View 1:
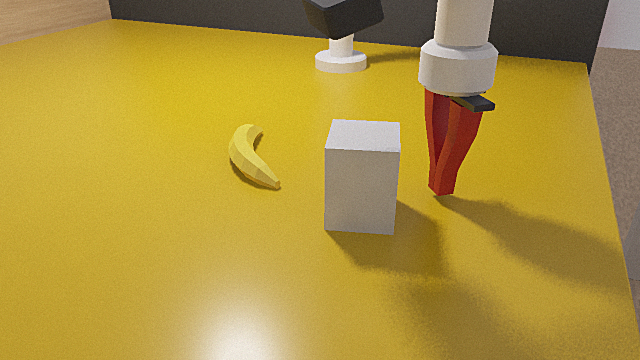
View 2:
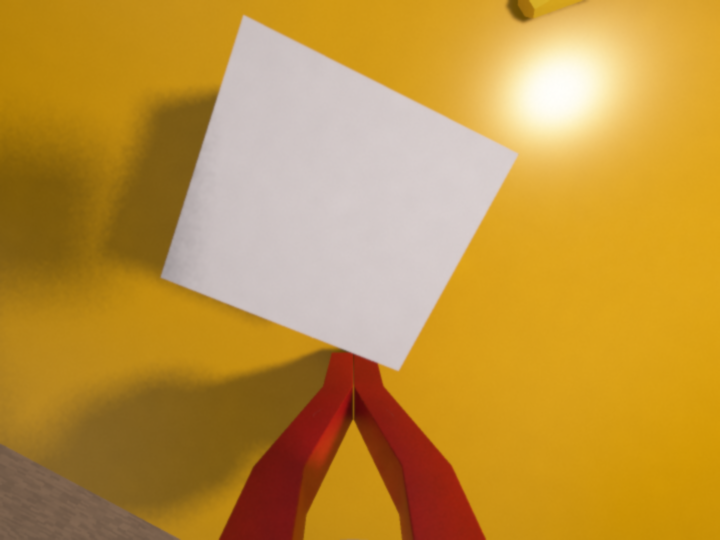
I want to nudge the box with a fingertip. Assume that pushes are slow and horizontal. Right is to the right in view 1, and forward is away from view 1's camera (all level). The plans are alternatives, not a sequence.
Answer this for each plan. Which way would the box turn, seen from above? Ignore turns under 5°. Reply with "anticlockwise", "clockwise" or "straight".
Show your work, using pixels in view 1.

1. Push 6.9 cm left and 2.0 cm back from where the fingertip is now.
Center of mass: (362, 175)
Path: (440, 189) to (369, 201)
Looking along the push, its line passes 0.5 cm right of the center of mass.
Pushing on the right turns it counterclockwise.
Answer: anticlockwise

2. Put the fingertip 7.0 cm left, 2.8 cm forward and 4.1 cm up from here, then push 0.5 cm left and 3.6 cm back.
Center of mass: (362, 175)
Path: (366, 137) to (364, 154)
The line of the push goes through the center of mass.
That leaves almost no lever to turn it.
Answer: straight
